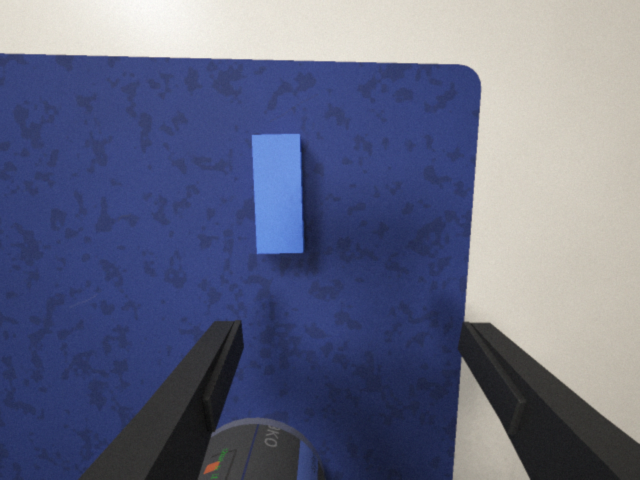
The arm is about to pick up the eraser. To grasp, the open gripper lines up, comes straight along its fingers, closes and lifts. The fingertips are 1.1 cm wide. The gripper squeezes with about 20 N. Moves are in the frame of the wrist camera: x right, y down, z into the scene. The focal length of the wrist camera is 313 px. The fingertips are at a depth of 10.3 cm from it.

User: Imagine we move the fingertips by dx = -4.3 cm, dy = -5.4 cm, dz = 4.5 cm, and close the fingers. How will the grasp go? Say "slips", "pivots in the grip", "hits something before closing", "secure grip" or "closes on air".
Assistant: secure grip
